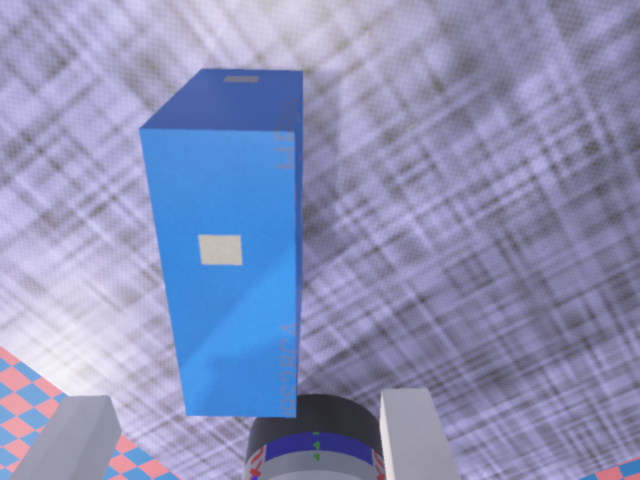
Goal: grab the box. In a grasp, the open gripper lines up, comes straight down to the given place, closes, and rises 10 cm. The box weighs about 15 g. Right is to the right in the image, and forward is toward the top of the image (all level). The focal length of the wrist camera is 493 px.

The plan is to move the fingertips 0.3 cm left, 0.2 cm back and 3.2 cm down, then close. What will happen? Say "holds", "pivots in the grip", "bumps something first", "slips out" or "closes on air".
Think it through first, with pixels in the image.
Open fingertips: (148, 323) and (355, 318)
Their height above the table: 1.1 cm
Way in: clear.
The fingers overlap it by 3.3 cm from their tips.
Width at the pads: 2.1 cm
Once gripped, the pads press on it head-on.
Weight: about 15 g
Center of mass: (247, 236), 3.0 cm horizontally from the middle of where it's gripped
The pads can hold that.
Answer: holds
